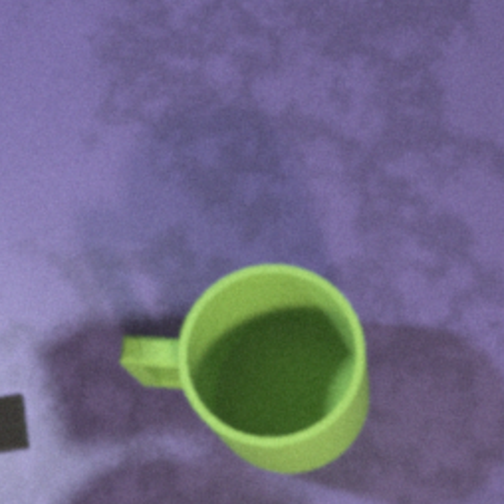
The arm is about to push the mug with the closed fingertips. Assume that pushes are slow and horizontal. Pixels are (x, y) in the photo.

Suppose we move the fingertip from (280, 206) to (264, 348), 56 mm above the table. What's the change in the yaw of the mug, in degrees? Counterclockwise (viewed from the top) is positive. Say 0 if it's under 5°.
0

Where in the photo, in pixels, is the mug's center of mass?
(269, 377)

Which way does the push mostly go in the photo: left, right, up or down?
down
